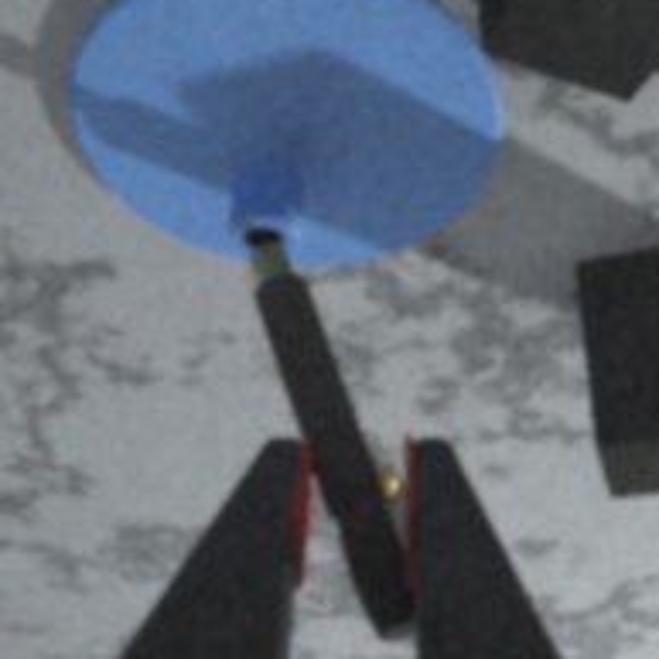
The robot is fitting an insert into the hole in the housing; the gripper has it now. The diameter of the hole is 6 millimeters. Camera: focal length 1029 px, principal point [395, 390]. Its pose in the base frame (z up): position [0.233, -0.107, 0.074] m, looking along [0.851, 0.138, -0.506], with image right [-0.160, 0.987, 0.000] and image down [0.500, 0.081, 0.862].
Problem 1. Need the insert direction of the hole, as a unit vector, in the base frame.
[0.00, 0.00, -1.00]

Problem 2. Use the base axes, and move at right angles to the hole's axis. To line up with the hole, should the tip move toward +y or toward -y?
-y

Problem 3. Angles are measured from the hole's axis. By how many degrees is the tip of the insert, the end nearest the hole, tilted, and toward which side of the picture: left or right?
19° to the left

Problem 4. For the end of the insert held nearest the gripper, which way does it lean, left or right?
right

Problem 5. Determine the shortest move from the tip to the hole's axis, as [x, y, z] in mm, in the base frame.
[0.9, -0.8, 0.0]

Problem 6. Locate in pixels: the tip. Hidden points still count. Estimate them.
[267, 253]

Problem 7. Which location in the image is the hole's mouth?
[263, 239]

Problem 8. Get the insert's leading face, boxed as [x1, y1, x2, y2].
[249, 241, 285, 266]

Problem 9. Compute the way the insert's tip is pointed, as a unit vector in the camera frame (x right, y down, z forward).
[-0.33, -0.82, 0.47]

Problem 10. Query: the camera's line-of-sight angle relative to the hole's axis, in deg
52

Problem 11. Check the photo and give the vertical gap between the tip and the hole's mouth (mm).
3

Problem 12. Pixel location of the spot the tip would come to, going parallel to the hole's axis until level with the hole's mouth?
[269, 236]
